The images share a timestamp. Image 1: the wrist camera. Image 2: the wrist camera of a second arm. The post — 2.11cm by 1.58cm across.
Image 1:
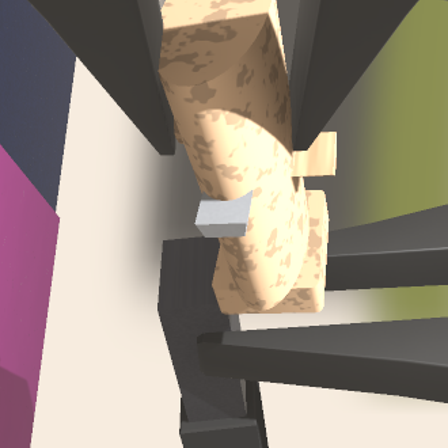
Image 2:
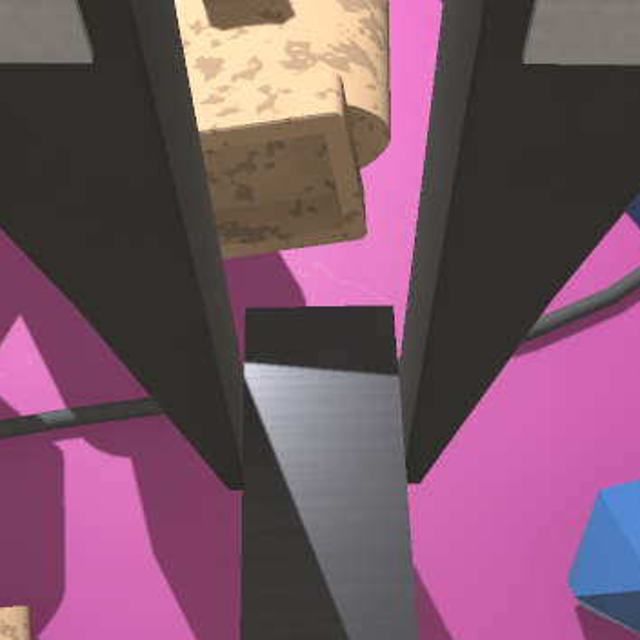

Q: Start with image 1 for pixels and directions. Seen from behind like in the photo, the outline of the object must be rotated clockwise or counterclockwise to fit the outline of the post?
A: counterclockwise

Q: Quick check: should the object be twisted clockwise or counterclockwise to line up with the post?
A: counterclockwise

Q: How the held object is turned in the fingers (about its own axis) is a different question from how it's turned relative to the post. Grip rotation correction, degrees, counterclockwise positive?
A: +10°

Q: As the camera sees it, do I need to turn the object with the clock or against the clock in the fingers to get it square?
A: against

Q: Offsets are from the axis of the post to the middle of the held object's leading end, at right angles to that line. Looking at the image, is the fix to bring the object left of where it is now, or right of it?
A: The fix is to bring it left.

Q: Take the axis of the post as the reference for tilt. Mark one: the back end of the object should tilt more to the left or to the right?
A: right

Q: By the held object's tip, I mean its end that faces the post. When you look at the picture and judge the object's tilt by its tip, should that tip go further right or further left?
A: The tip should go further left.

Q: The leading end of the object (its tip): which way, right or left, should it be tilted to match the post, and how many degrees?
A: Left, 5°

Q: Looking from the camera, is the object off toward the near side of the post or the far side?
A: Near side

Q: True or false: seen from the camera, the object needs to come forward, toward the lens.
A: False
